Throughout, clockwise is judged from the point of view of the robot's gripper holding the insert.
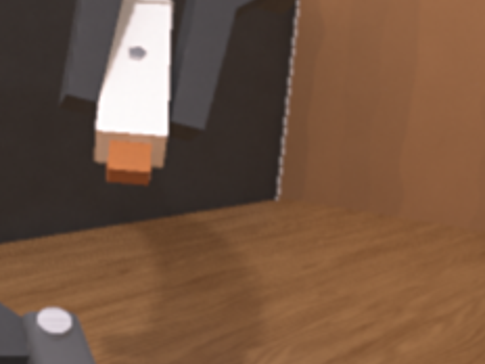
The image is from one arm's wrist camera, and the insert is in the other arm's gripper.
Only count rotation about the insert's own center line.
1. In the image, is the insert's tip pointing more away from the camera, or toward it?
Toward
